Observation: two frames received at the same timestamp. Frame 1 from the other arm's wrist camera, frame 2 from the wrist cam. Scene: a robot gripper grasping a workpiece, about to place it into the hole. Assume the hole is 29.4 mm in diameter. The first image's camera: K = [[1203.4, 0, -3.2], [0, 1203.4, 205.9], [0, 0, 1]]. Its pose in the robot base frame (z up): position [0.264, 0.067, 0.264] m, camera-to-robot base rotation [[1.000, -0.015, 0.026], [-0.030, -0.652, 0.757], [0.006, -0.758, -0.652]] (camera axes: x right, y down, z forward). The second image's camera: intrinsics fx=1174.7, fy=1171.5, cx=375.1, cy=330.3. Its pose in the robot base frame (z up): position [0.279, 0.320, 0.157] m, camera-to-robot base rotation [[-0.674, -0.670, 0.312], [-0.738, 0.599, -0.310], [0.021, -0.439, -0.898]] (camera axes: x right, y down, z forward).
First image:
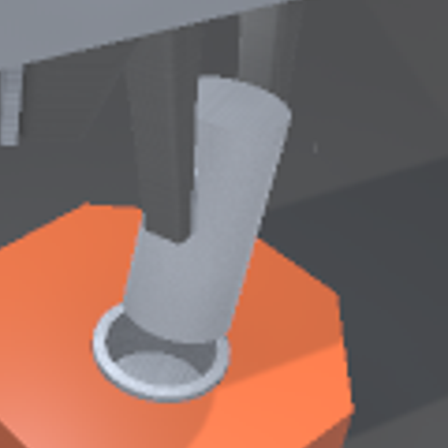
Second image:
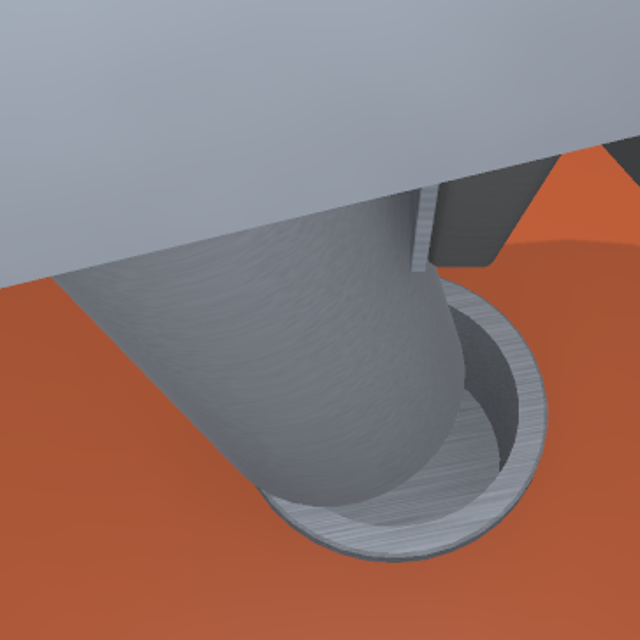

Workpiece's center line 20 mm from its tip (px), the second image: (287, 300)
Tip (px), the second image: (335, 380)
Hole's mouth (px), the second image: (392, 403)
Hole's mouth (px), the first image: (161, 344)
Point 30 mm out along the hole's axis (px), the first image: (172, 260)
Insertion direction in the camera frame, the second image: [-0.02, 0.44, 0.90]
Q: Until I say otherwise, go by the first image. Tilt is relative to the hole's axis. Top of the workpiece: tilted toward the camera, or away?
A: Away
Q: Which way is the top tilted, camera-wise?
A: Away from the camera.
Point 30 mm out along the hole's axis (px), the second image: (403, 280)
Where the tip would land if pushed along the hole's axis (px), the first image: (174, 329)
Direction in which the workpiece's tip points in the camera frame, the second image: [0.20, 0.42, 0.89]
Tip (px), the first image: (176, 309)
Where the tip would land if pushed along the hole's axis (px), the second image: (335, 406)
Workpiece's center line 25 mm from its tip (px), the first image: (197, 229)
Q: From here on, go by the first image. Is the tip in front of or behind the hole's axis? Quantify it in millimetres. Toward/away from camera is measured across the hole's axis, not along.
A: Behind, 5.9 mm
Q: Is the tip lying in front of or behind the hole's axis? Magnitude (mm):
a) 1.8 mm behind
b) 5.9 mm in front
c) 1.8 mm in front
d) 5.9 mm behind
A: d
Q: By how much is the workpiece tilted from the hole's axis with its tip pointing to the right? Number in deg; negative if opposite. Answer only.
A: -5
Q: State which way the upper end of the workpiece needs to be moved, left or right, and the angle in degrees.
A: Left, 5 degrees
